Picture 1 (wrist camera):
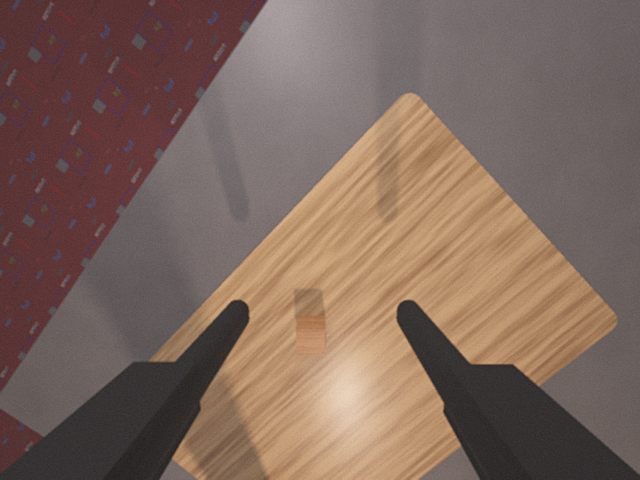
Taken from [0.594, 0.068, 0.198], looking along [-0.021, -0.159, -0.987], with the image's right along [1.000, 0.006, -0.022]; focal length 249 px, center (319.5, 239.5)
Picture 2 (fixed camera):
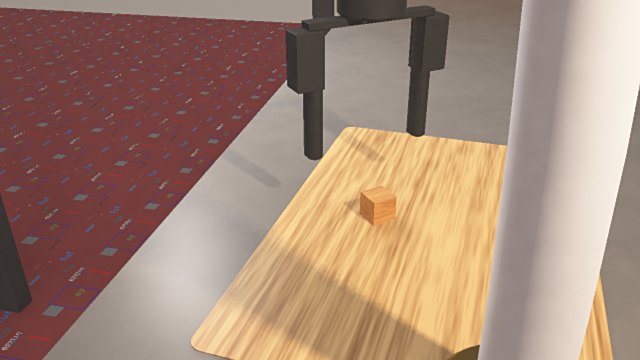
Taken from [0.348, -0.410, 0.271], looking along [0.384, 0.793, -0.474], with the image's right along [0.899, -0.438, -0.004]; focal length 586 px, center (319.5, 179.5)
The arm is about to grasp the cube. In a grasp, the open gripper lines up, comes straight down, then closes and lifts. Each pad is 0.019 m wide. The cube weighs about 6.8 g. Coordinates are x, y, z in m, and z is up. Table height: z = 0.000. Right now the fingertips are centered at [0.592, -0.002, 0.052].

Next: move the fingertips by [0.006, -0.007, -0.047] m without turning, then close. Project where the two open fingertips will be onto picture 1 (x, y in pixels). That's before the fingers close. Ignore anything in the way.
[274, 295] and [386, 295]

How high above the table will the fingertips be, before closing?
0.005 m

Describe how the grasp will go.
The fingers miss it, and close on air.

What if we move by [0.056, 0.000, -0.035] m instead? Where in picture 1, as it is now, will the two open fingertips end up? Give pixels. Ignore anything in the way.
[336, 293] and [457, 293]

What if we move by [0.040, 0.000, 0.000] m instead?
[314, 314] and [461, 314]

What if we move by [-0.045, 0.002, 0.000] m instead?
[178, 308] and [322, 309]

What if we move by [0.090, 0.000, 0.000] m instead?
[394, 315] and [543, 315]

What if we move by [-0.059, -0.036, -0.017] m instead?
[177, 347] and [303, 347]

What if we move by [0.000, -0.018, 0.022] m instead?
[239, 362] and [405, 364]

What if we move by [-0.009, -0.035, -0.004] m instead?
[240, 360] and [377, 361]
